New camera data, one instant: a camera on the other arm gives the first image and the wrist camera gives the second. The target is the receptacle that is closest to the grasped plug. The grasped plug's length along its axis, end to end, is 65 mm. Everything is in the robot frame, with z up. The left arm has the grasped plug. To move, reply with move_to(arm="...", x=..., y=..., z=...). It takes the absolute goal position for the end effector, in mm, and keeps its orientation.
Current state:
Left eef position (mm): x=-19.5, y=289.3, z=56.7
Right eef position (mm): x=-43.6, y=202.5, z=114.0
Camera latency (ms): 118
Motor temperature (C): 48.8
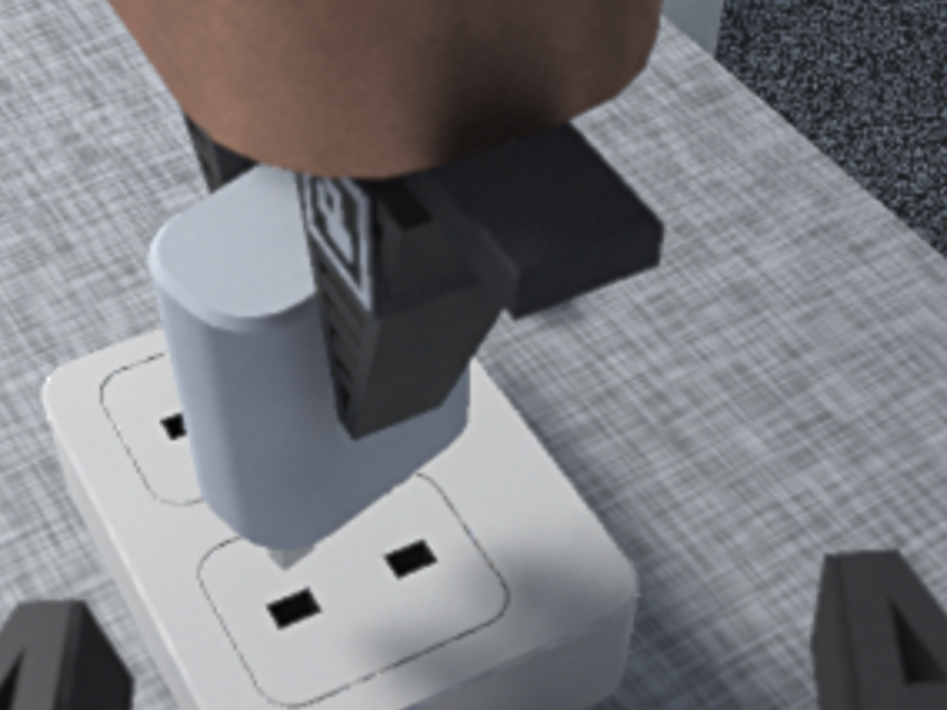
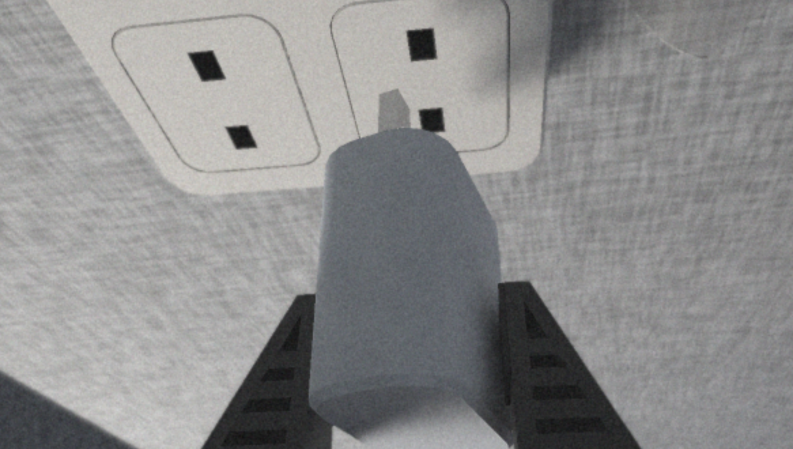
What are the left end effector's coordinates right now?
x=-19.5, y=289.3, z=56.7

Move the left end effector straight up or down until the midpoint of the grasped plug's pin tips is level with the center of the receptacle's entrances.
move_to(arm="left", x=-19.5, y=289.3, z=41.5)

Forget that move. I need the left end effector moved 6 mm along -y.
move_to(arm="left", x=-19.5, y=283.3, z=56.7)
